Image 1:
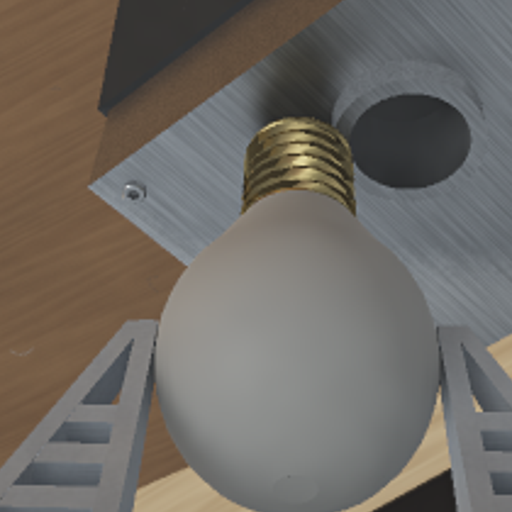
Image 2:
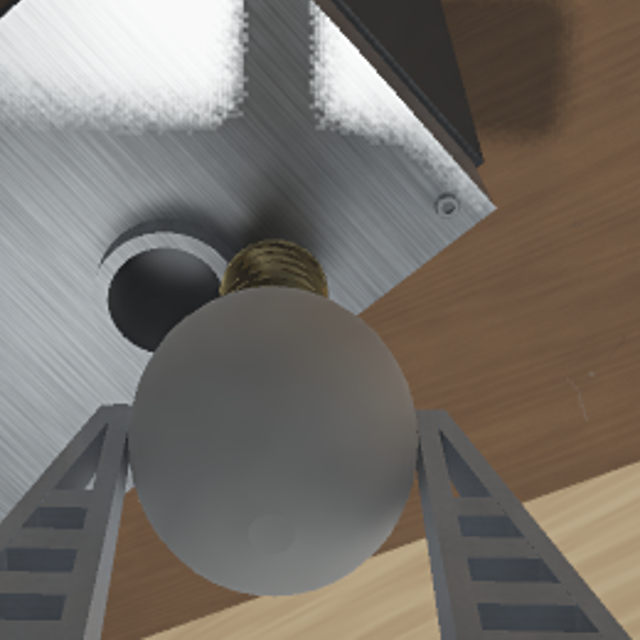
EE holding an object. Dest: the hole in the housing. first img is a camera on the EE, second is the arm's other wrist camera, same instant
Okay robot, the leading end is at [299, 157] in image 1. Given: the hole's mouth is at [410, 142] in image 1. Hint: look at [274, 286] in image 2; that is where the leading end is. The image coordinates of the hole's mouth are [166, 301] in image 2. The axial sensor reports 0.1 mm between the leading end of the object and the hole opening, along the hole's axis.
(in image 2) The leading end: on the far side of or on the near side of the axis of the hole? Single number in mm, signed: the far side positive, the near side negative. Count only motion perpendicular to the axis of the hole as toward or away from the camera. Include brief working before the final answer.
Image 2: leading end at [274, 286], hole at [166, 301]
Image 1: leading end at [299, 157], hole at [410, 142]
Let g be the gap along the axis, d the offset away from image 2's camera, and s the offset to the right in image 2
s ≈ 16.5 mm
In image 2 it looks -5.6 mm out along the axis: 0.48 g + 0.87 d - 0.09 s = -5.6
In image 1 it looks 0.2 mm out along the axis: 0.63 g - 0.74 d - 0.21 s = 0.2
Solving: g = 0.2 mm, d = -4.8 mm
Answer: -4.8
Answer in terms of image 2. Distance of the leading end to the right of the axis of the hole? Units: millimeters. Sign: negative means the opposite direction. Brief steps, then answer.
Leading end at [274, 286], hole at [166, 301]
Gap along the axis ≈ 0.1 mm
Pushed straight in, it lands at [274, 286]
Its miss has a component of 105.4 px right
Scale that way ≈ 6.39 px/mm
Offset = 105.4 / 6.39 = 16.5 mm
Answer: +16.5
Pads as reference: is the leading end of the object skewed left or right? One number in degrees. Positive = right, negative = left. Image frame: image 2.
0
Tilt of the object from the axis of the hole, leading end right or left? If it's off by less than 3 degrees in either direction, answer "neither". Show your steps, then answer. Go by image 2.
Leading end at [274, 286]
50 mm back along its center line: [272, 502]
If it were straight, that would be at [272, 502]
The difference has a component of 0.0 px left
At about 9.16 px/mm, that's 0.0 / 9.16 = 0.0 mm
Its back end leans asin(0.0 / 50) = 0° that way
Answer: neither
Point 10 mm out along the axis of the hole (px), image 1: [416, 187]
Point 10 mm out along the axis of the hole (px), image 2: [159, 334]
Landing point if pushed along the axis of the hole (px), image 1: [299, 156]
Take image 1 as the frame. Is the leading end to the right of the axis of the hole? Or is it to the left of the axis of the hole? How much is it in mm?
17.1 mm left
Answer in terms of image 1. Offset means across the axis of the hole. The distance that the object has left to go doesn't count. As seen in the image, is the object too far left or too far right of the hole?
Too far left
